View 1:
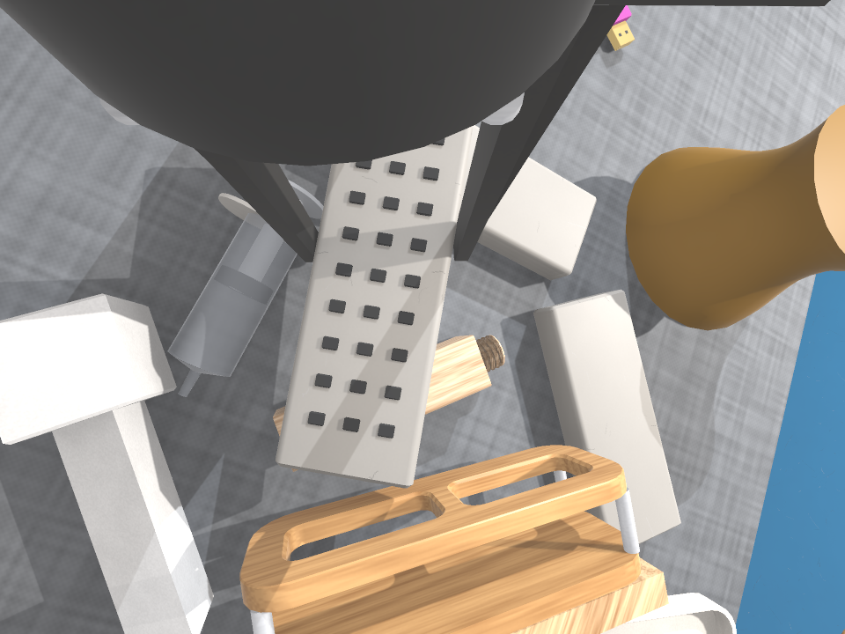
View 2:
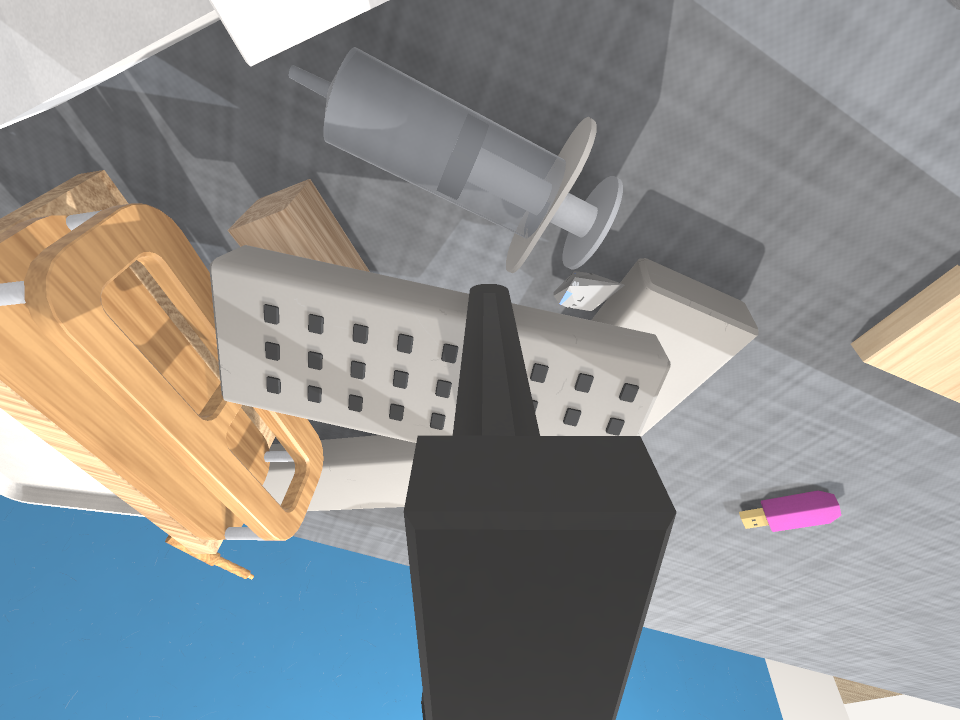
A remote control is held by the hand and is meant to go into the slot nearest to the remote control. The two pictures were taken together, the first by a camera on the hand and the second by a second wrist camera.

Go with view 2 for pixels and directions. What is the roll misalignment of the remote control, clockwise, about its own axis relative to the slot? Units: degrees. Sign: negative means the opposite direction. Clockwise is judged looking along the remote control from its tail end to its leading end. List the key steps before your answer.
Across its leading end, its midline runs from (226, 255) to (236, 383)
Matched to the slot, that would run from (213, 264) to (246, 372)
So it's rolled about 16° clockwise
So: 16
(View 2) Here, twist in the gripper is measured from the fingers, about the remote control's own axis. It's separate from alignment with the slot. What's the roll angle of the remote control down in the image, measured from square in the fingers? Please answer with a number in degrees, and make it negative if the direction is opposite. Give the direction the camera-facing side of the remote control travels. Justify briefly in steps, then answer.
Across its leading end, its midline runs from (226, 255) to (236, 383)
Square in the fingers, that would run from (225, 255) to (237, 383)
So it's rolled about 1° up in the image
So: -1
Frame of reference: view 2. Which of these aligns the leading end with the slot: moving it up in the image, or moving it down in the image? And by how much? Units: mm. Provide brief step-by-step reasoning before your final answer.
Leading end at (231, 324), slot at (182, 341)
Gap along the axis ≈ 17.0 mm
Pushed straight in, it lands at (181, 328)
Its miss has a component of 13.0 px up in the image
Scale that way ≈ 3.37 px/mm
Offset = 13.0 / 3.37 = 3.9 mm
So: 3.9 mm down
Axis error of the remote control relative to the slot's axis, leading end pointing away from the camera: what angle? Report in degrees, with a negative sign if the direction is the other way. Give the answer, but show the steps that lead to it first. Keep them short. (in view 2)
If it were straight, the remote control would be seen about 52° from end-on
It's seen about 61° from end-on
Its tail end leans 61 - 52 = 9° farther from the camera, so its leading end points closer to the camera
So: -9
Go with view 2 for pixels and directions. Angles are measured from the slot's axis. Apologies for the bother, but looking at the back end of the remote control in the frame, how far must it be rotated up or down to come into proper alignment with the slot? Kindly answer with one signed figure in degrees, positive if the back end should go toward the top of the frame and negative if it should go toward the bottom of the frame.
+17°
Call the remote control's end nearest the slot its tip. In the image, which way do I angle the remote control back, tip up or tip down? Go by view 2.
Tip down
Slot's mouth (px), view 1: (364, 521)
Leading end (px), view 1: (347, 470)
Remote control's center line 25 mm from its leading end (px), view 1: (360, 395)
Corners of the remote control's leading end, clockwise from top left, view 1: (277, 466), (293, 453), (409, 473), (407, 488)
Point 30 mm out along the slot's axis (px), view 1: (350, 430)
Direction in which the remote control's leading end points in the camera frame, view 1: [-0.17, 0.98, -0.06]
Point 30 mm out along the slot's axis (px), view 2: (272, 334)
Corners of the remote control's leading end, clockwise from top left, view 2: (208, 263), (242, 247), (249, 372), (221, 397)
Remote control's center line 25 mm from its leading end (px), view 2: (315, 342)
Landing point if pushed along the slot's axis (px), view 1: (355, 520)
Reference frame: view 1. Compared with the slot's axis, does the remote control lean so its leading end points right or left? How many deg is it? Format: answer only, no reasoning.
19° left
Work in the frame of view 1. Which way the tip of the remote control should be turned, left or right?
It should be turned to the right.
